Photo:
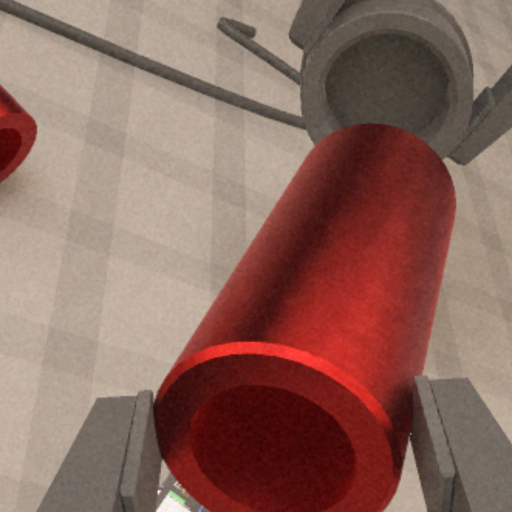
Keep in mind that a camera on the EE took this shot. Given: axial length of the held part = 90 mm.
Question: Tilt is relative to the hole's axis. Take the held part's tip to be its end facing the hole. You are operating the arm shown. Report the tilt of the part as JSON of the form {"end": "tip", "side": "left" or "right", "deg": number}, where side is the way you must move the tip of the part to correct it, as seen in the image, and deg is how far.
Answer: {"end": "tip", "side": "left", "deg": 9.4}
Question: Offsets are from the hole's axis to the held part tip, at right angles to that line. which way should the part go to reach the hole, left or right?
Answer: right
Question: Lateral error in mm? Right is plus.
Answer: -3.4 mm
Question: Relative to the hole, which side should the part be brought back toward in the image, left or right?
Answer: Right
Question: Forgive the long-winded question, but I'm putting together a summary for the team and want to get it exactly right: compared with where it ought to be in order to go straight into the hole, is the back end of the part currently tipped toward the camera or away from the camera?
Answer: Toward
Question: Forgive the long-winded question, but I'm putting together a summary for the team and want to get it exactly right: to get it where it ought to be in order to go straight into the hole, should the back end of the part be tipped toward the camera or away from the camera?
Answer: Away
